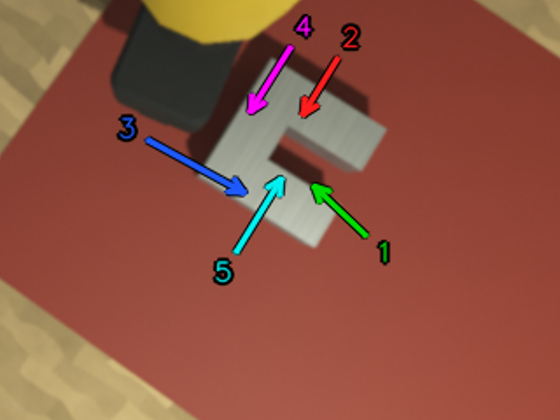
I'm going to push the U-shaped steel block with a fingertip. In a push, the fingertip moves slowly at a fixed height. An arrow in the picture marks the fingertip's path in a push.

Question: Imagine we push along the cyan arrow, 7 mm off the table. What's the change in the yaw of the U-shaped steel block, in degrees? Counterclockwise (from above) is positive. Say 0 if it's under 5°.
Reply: 12
